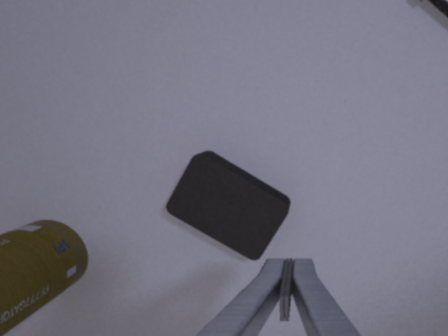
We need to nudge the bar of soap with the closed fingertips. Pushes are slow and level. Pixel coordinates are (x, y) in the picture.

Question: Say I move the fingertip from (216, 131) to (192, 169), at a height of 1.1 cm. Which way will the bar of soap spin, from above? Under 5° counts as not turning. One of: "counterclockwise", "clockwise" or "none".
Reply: counterclockwise
